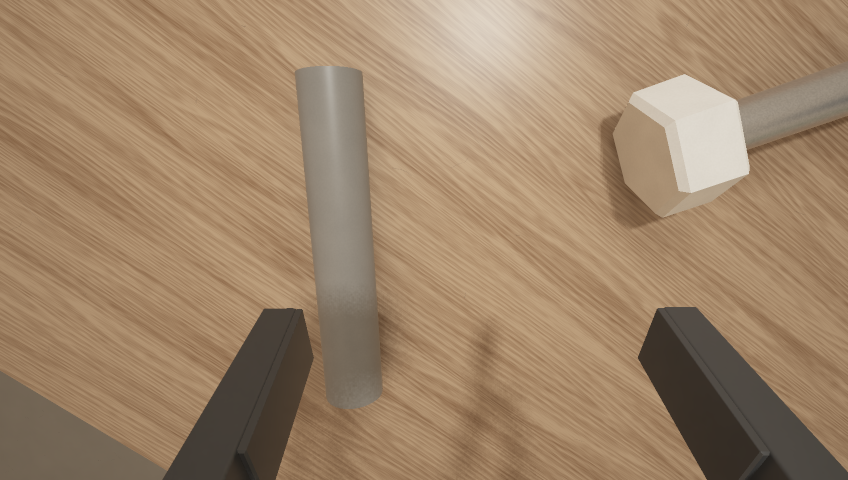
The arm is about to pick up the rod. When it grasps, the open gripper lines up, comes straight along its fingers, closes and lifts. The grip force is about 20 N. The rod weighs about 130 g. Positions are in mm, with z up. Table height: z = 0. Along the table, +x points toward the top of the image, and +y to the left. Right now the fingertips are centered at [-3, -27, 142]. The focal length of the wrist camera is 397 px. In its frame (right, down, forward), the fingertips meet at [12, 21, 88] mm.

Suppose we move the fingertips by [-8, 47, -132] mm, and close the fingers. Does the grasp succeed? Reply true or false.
true

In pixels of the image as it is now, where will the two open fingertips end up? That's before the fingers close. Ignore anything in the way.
[296, 241] and [430, 240]

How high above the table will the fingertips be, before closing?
9 mm

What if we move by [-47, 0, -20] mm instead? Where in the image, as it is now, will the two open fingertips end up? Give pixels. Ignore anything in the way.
[338, 451] and [591, 452]

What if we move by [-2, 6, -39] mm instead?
[325, 285] and [560, 284]

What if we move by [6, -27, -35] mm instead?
[428, 265] and [674, 264]

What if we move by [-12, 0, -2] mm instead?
[315, 376] and [634, 376]
